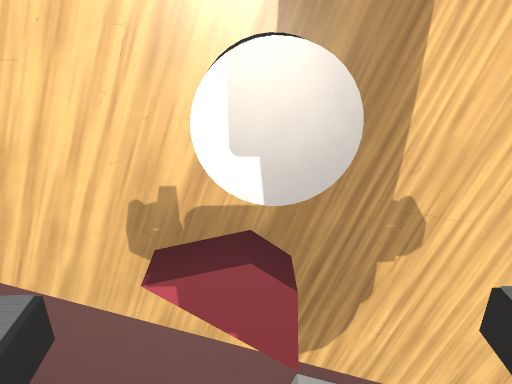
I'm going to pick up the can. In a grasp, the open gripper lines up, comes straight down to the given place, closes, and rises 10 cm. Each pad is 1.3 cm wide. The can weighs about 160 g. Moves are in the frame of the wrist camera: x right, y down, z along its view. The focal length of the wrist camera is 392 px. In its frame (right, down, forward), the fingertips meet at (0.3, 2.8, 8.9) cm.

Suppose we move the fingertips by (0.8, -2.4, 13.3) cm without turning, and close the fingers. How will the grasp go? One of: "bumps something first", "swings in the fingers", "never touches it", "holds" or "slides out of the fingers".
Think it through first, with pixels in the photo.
Open fingertips: (188, 199) and (362, 197)
Their height above the table: 2.2 cm
Way in: clear.
The fingers overlap it by 1.3 cm from their tips.
They meet a corner or a slope.
That's too steep for friction to hold.
Answer: slides out of the fingers

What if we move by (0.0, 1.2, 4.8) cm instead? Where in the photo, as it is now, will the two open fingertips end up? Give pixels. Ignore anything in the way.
(122, 308) and (405, 302)

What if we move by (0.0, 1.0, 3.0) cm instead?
(102, 318) and (426, 311)

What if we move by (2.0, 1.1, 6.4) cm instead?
(187, 292) and (439, 287)

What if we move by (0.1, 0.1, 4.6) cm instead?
(122, 277) and (408, 272)

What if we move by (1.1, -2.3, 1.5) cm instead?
(123, 211) and (494, 206)

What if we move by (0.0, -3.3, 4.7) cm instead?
(121, 177) and (406, 173)
